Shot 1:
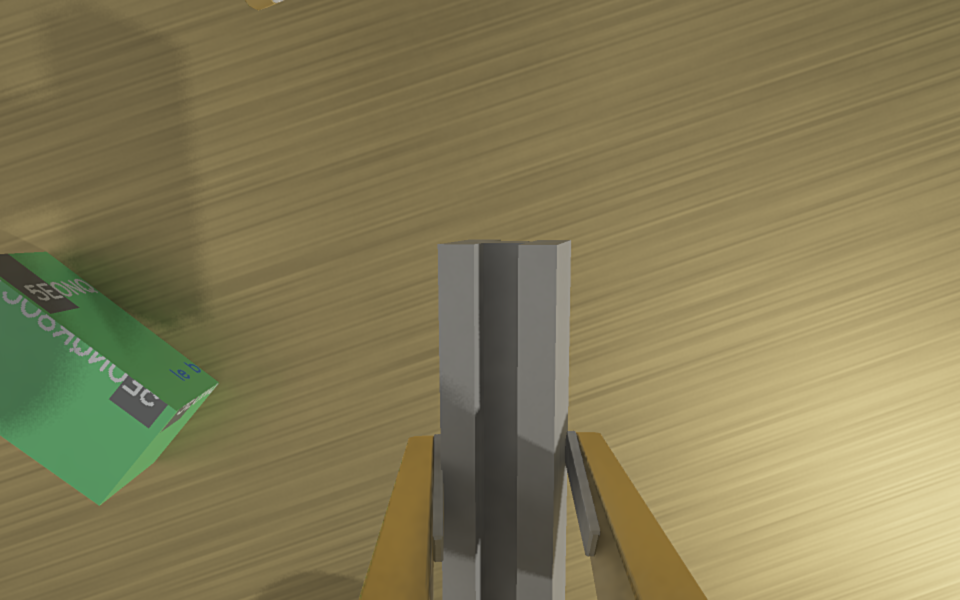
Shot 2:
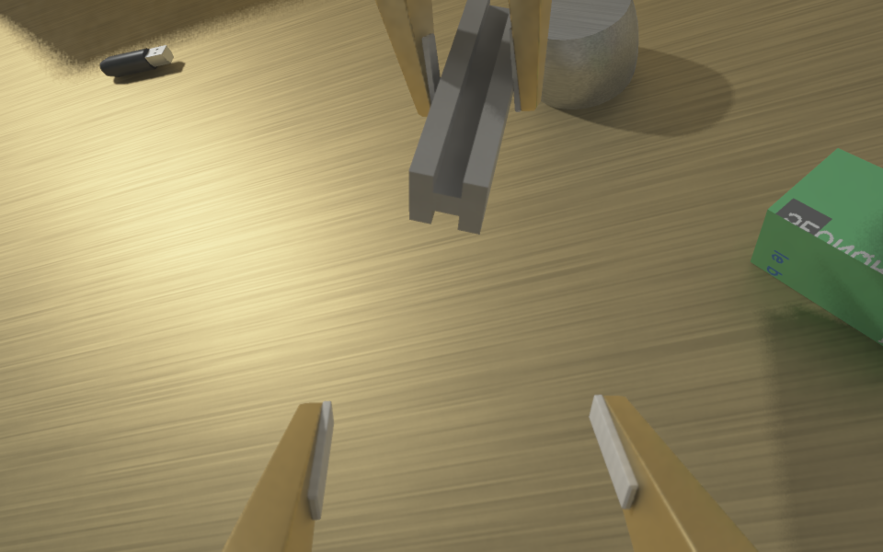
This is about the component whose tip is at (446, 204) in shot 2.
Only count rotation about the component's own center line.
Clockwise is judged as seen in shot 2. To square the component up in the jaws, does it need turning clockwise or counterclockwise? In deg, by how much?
18° counterclockwise

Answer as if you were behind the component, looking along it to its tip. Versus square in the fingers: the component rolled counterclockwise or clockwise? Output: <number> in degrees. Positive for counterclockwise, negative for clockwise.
18

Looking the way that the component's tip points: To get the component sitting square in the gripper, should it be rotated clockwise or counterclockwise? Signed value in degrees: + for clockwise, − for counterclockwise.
18

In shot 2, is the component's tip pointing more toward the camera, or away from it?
Toward
